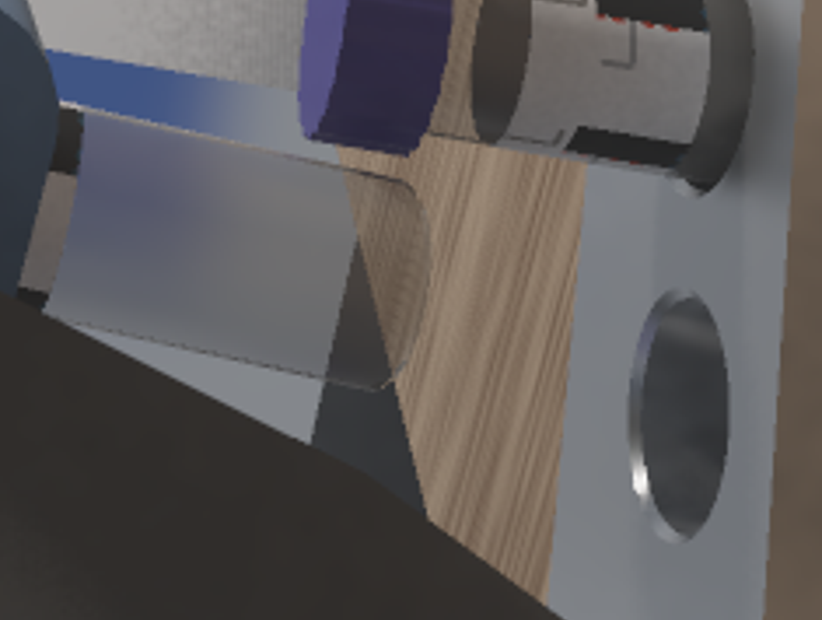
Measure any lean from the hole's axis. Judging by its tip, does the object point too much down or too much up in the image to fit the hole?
down
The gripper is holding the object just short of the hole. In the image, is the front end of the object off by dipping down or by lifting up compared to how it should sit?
down
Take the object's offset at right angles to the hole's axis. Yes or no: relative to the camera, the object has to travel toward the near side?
No
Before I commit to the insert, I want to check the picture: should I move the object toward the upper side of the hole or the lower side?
Move it toward the lower side in the picture.
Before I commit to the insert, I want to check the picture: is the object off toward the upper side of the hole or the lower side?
It's off toward the upper side in the picture.
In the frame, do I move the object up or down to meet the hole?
down
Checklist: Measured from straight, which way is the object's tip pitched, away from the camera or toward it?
The tip is pitched 6° away from the camera.
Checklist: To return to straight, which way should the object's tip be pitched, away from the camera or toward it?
The tip should be pitched 6° toward the camera.
